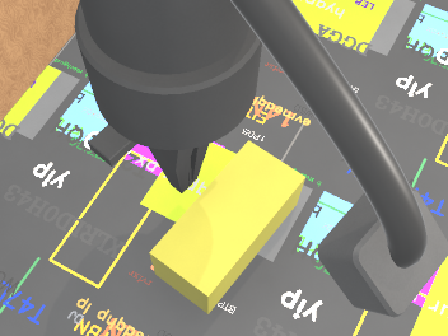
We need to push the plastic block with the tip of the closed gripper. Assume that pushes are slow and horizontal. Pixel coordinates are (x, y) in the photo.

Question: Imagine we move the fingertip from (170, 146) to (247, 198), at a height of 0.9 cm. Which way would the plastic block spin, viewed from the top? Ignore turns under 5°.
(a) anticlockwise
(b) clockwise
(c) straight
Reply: b
